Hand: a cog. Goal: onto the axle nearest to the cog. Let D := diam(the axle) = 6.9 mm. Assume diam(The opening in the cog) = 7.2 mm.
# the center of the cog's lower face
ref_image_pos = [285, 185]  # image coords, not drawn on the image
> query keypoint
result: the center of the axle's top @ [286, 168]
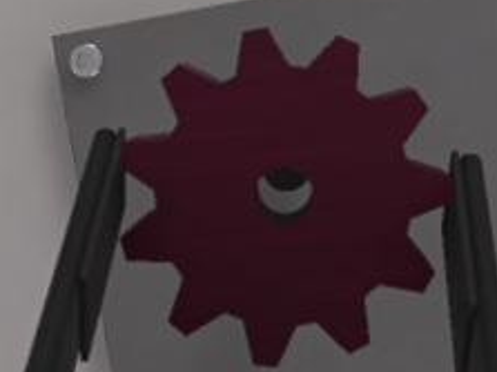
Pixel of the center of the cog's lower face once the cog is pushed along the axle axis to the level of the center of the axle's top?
[286, 178]
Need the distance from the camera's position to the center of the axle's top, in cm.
19.6 cm
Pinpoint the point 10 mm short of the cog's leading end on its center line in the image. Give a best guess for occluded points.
[284, 193]
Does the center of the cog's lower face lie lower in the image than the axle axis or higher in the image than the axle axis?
lower
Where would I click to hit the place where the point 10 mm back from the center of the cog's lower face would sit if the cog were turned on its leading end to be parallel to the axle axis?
[283, 193]
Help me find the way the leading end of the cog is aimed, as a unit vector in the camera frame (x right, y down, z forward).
[-0.01, 0.05, 1.00]
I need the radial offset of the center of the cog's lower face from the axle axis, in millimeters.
1.5 mm
